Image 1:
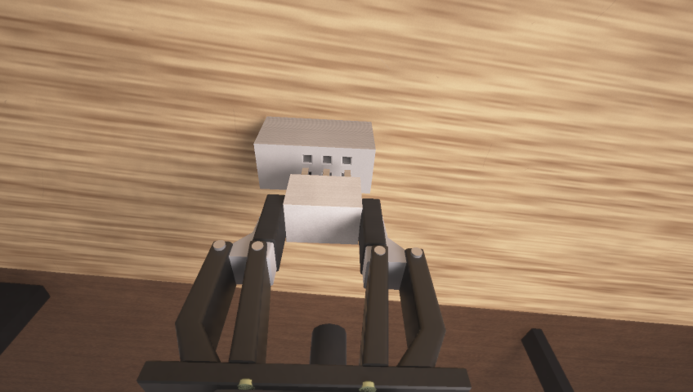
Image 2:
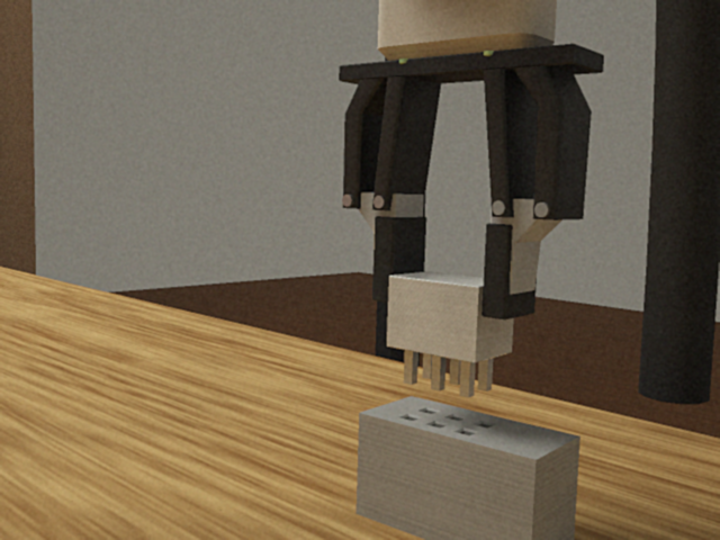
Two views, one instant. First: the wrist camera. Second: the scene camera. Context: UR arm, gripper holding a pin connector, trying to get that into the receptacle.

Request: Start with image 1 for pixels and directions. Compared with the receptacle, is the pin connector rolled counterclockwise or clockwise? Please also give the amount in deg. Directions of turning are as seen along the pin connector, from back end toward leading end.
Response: 0.0 degrees
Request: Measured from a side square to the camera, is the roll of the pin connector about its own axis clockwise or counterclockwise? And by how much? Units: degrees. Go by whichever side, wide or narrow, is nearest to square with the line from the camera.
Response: counterclockwise, 2.9 degrees
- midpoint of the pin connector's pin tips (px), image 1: (326, 179)
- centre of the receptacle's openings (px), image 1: (326, 168)
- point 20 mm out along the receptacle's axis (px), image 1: (325, 187)
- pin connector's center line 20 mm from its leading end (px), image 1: (324, 201)
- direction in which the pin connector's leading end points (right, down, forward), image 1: [0.00, -0.62, 0.79]
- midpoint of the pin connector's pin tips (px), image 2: (447, 386)
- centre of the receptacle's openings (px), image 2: (446, 420)
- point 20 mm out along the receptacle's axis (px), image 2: (449, 366)
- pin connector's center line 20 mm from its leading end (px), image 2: (449, 331)
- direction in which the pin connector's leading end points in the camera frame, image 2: [-0.03, 0.99, 0.11]
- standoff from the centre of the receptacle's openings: 12.7 mm
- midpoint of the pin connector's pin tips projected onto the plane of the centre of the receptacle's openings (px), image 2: (445, 420)
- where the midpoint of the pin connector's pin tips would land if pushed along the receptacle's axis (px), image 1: (327, 168)
